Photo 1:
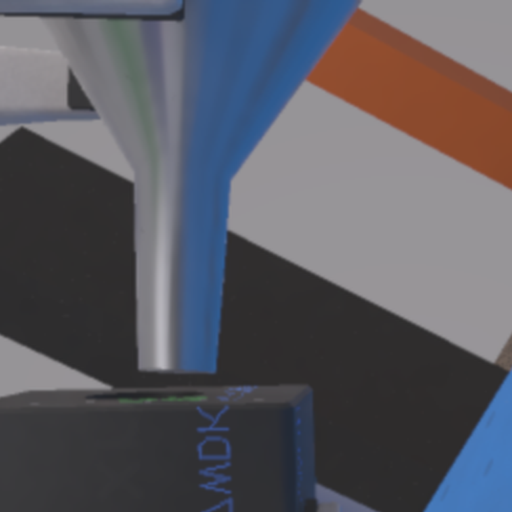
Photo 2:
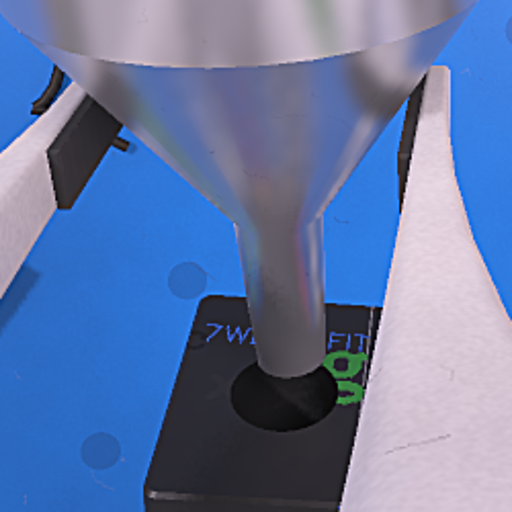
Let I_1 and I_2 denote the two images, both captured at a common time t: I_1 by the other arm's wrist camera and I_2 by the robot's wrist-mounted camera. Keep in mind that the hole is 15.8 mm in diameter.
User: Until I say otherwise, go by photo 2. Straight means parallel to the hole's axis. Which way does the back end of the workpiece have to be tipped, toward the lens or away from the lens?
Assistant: Toward the lens

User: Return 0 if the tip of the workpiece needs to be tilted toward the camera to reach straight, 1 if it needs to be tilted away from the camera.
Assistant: 1

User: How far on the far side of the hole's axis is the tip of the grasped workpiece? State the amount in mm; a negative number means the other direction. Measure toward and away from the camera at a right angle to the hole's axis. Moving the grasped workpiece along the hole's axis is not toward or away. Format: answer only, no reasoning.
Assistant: 4.4

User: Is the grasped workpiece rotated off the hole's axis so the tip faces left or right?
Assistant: right

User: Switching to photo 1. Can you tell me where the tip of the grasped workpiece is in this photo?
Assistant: (177, 371)

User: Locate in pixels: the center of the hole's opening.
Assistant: (145, 395)

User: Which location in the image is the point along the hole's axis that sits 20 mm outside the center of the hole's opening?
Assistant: (136, 241)

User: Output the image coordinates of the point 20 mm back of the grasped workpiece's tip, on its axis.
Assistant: (181, 218)

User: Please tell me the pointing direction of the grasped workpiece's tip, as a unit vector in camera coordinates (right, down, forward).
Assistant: [-0.04, 1.00, 0.07]

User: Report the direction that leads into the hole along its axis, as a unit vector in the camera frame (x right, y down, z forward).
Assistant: [0.02, 0.98, 0.18]

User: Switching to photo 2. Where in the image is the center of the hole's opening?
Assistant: (284, 392)

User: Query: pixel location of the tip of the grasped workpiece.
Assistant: (291, 355)

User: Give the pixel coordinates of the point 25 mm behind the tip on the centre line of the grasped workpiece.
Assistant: (278, 213)

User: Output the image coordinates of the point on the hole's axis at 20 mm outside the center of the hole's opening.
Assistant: (288, 286)

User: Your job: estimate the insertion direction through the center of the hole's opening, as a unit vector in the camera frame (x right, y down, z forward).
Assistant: [-0.12, 0.86, 0.50]

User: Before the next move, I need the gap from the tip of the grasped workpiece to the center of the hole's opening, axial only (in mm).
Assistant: 3.1 mm

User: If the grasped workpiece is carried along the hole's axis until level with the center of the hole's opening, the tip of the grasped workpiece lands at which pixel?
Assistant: (291, 371)

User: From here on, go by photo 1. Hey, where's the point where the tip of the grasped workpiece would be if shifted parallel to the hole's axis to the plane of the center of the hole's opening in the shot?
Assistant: (178, 394)
